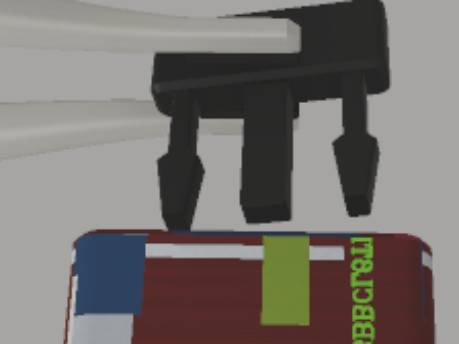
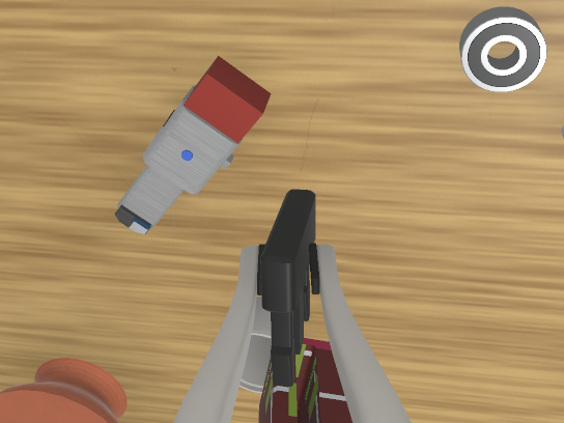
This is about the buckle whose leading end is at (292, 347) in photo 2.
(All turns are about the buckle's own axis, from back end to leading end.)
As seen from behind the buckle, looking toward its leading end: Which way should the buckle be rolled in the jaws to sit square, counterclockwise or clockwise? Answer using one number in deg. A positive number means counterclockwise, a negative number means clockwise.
11

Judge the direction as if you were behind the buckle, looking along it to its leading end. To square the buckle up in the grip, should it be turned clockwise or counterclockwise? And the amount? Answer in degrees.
Counterclockwise, 11°

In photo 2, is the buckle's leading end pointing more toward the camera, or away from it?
Away

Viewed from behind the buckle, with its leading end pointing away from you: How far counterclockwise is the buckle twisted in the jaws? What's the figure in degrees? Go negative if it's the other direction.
-11

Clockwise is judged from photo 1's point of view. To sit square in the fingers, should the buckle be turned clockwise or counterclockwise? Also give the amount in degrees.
Clockwise, 11°
